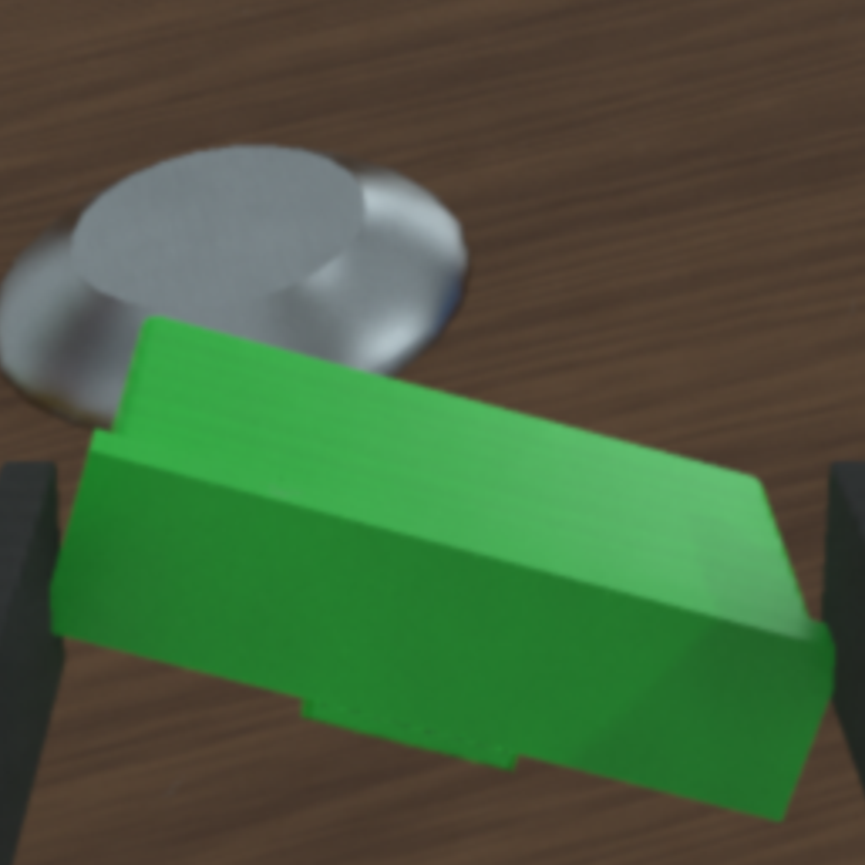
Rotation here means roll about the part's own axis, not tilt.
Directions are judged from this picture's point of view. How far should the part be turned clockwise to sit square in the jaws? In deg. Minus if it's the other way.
-16
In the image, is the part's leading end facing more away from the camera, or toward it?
Away
